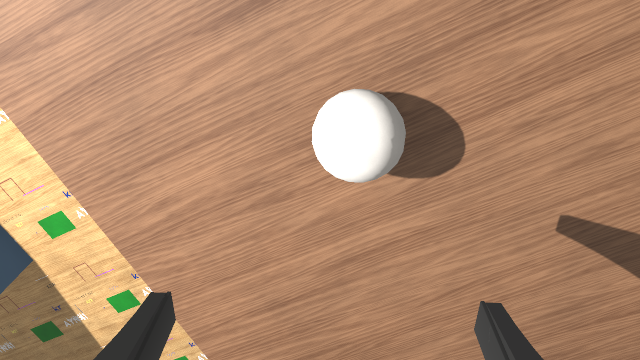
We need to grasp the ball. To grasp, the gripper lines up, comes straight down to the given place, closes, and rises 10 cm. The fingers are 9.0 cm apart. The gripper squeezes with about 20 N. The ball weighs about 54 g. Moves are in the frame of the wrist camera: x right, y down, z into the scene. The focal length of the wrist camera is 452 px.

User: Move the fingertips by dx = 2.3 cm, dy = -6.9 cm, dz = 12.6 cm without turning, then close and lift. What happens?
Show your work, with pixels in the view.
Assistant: Open fingertips: [284, 124] and [440, 128]
Their height above the table: 3.4 cm
Way in: clear.
The fingers overlap it by 2.1 cm from their tips.
Width at the pads: 5.2 cm
Once gripped, the pads press on it about 10° from head-on.
Weight: about 54 g
Center of mass: [358, 136], 0.8 cm horizontally from the middle of where it's gripped
The pads can hold that.
Answer: It's held firmly, and lifts cleanly.

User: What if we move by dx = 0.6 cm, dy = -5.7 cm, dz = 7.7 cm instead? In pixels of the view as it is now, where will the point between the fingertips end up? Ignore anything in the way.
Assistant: [335, 141]

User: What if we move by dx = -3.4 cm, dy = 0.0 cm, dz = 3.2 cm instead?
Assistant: [231, 285]

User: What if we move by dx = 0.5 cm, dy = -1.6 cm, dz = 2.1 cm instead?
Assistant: [339, 245]
